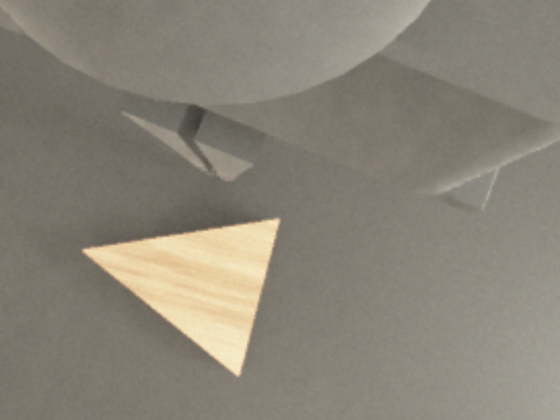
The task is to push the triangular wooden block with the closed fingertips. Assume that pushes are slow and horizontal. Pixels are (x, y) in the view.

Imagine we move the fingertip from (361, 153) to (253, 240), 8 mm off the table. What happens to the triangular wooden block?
It slides along with almost no turn.
